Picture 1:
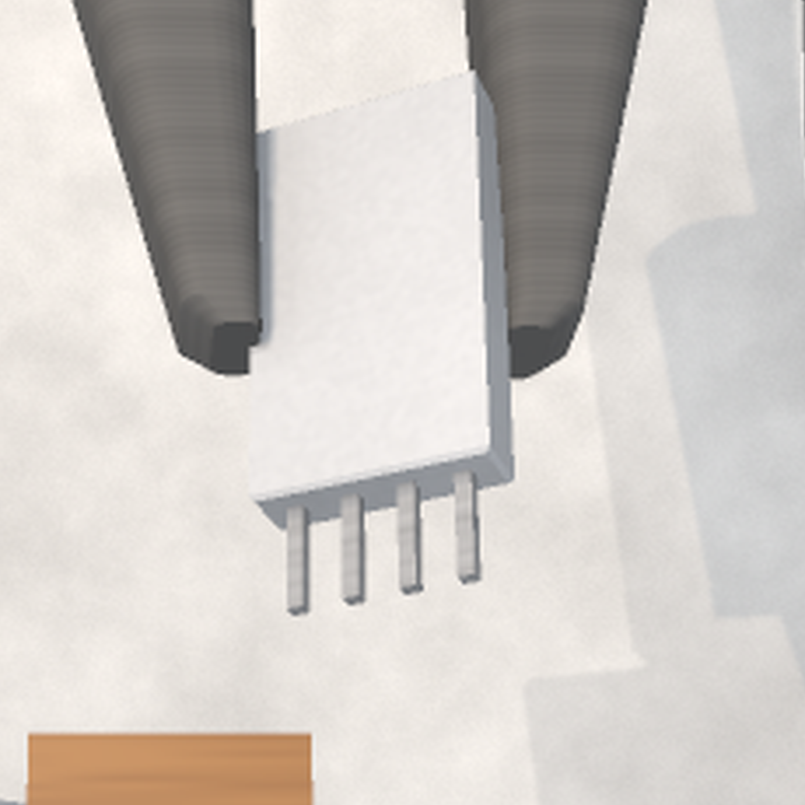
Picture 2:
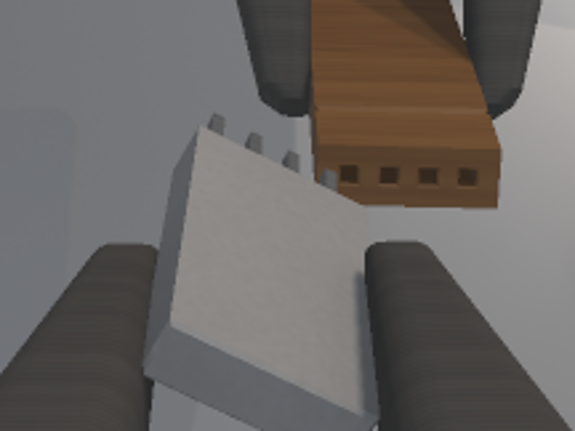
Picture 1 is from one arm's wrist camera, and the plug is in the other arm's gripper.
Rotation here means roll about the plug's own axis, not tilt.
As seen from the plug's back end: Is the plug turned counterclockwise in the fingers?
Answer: no
